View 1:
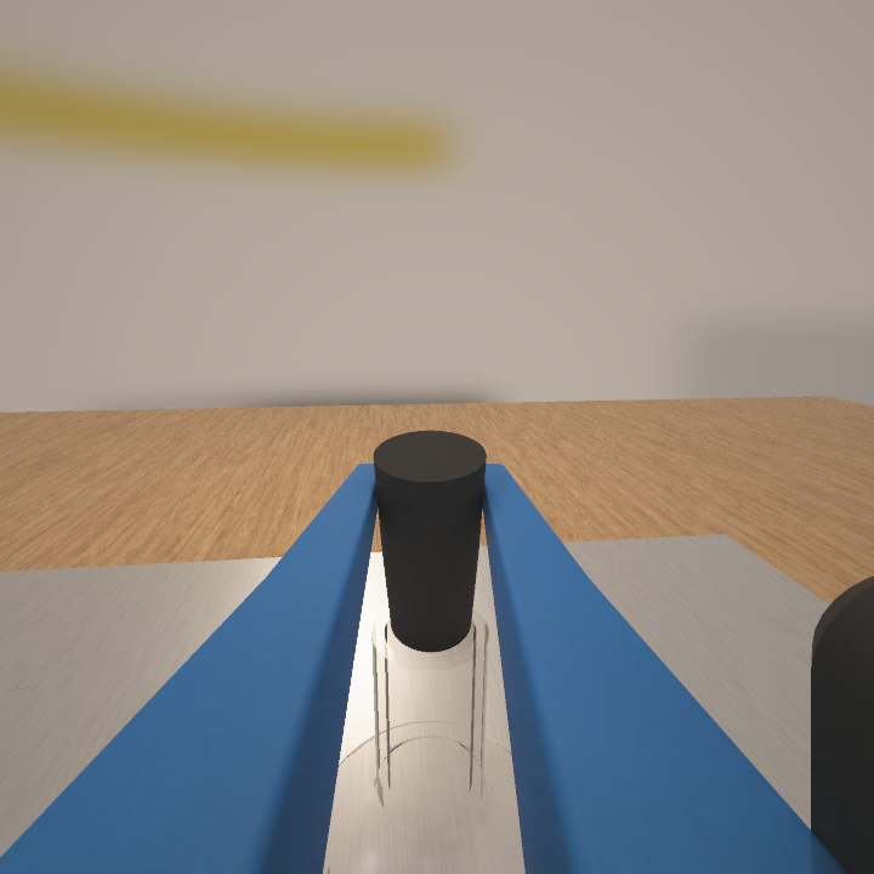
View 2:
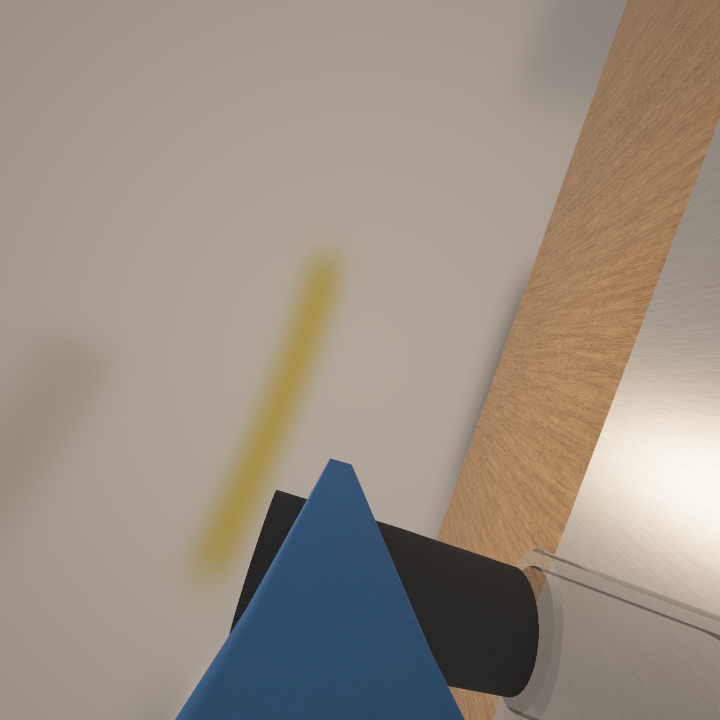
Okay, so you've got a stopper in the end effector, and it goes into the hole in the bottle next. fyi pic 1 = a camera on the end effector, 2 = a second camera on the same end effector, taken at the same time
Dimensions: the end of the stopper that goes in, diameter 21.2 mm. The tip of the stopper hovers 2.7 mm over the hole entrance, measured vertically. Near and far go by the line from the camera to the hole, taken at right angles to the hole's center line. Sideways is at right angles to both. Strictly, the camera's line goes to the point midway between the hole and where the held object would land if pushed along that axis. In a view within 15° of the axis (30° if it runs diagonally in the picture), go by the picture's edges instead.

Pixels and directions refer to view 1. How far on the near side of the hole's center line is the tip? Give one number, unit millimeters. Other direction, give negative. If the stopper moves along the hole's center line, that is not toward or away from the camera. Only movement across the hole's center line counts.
0.0
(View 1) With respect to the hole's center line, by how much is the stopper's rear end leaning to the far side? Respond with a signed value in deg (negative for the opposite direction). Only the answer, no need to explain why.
-10
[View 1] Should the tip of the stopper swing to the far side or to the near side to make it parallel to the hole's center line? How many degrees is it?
Near side, 10 deg
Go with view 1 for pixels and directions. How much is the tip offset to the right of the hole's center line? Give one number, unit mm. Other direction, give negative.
0.2
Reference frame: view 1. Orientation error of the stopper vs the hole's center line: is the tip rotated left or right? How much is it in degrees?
0 deg
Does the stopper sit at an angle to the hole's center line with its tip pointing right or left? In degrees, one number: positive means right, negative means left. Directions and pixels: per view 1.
0
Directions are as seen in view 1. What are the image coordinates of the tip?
[431, 619]
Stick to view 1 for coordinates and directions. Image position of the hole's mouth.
[430, 629]
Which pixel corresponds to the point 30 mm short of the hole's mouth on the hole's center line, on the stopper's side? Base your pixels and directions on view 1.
[430, 512]
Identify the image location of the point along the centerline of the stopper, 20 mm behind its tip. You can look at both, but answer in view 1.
[430, 550]
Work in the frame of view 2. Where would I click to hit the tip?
[507, 626]
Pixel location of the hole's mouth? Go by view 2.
[522, 633]
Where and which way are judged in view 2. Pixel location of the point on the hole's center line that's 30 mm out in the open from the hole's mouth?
[354, 567]
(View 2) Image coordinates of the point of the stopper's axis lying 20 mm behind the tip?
[394, 596]
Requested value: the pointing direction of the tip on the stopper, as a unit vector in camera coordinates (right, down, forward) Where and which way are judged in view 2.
[0.96, 0.29, 0.06]
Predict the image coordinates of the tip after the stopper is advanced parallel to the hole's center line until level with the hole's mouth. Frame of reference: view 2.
[522, 632]
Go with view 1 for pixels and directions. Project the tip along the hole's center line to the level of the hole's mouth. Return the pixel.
[431, 629]
